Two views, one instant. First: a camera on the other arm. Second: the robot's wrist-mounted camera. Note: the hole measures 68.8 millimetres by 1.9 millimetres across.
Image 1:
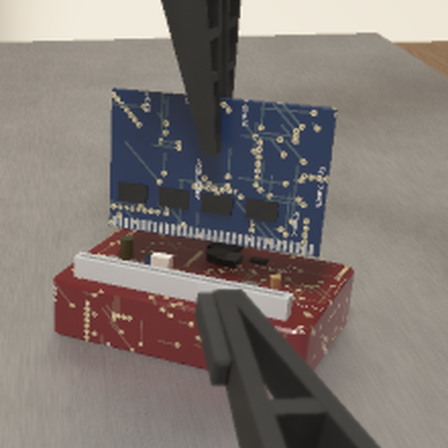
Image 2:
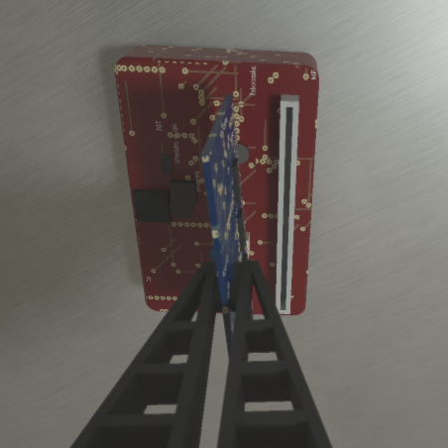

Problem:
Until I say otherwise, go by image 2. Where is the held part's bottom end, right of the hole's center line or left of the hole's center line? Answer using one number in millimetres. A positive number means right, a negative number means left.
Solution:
-13.5
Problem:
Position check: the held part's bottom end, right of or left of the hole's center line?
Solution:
left
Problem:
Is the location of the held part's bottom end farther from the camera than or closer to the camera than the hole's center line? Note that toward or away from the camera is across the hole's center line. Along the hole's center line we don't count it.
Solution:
closer
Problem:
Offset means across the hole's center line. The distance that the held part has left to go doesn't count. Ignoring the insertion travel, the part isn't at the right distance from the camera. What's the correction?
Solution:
Move it farther from the camera.
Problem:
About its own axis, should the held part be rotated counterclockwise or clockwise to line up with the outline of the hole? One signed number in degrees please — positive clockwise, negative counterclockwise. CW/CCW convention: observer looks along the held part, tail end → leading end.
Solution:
4
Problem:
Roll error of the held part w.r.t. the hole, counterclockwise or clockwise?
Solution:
counterclockwise
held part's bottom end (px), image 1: x=210, y=240
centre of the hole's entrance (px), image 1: x=178, y=274
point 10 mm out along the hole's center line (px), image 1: x=179, y=244
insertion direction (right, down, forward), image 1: [0.03, 0.89, 0.46]
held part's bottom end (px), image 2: x=241, y=214
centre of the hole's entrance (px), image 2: x=285, y=220
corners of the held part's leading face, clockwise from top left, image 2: x=226, y=99, x=232, y=99, x=252, y=306, x=247, y=307
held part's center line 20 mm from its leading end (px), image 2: x=235, y=248
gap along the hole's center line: 7.7 mm
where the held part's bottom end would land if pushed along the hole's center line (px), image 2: x=243, y=203
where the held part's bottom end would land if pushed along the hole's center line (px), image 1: x=208, y=262
